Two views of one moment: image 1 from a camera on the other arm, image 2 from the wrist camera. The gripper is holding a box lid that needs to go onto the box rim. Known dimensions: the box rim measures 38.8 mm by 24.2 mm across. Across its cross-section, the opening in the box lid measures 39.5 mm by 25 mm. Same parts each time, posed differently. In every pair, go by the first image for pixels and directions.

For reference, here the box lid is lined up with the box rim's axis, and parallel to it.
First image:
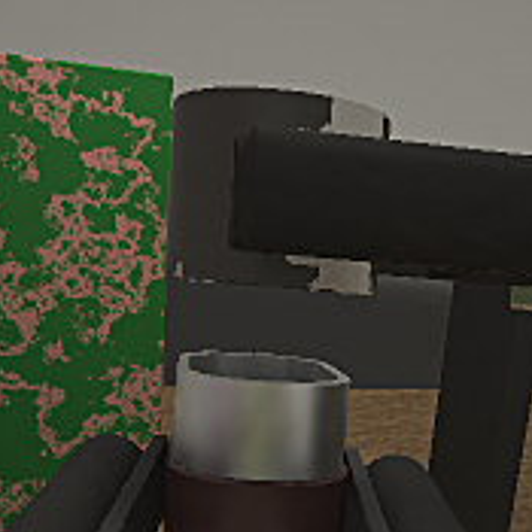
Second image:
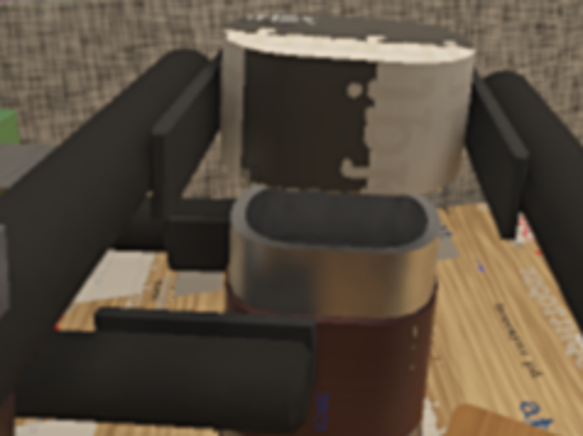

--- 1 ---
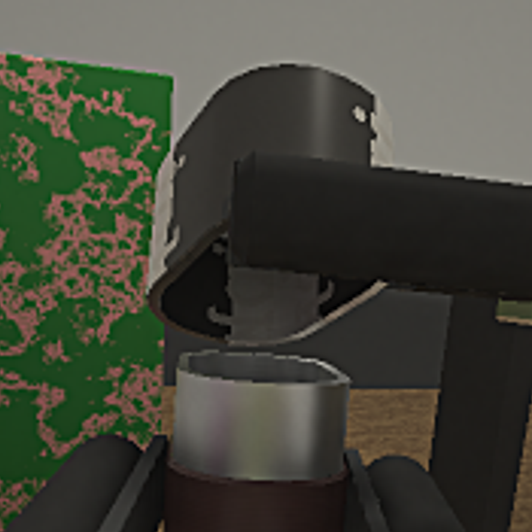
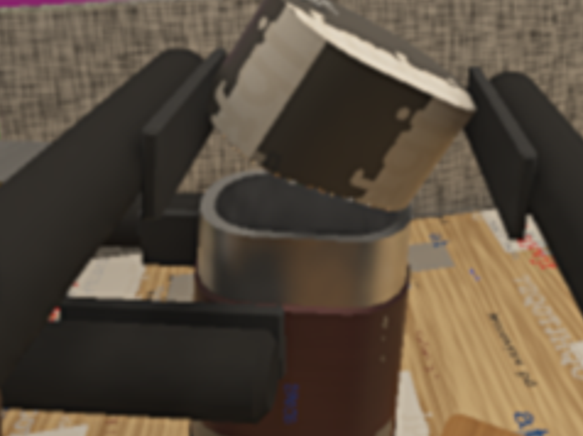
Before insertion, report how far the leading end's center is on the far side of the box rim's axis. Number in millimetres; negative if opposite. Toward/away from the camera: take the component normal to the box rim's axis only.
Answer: 0
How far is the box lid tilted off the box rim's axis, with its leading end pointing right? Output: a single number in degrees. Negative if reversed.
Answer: 2
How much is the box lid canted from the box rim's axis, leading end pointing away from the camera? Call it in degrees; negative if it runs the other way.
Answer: -28
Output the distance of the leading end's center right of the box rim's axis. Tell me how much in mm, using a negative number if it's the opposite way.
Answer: 0
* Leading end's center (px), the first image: (265, 290)
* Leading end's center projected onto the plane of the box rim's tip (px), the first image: (260, 365)
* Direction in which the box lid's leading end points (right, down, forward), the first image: [-0.01, 0.94, -0.34]

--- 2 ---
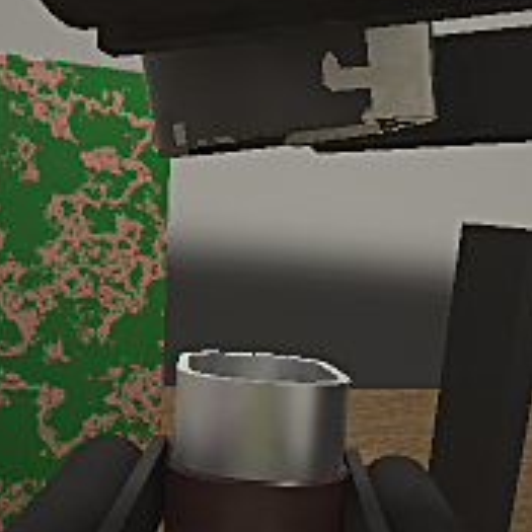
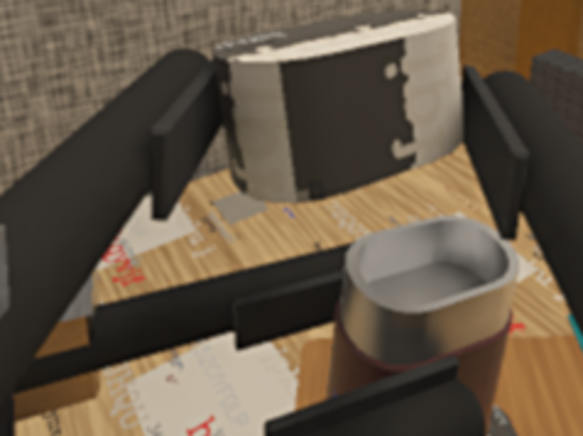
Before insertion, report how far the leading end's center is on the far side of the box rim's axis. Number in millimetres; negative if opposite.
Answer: -23
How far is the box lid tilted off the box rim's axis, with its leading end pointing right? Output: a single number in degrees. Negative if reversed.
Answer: 12
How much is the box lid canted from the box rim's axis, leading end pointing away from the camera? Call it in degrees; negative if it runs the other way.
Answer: 9
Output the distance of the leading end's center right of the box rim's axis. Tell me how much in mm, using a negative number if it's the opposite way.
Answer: 1
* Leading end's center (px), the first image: (284, 141)
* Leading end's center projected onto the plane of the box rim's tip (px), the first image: (267, 386)
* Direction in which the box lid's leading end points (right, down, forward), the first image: [0.12, 0.94, 0.31]
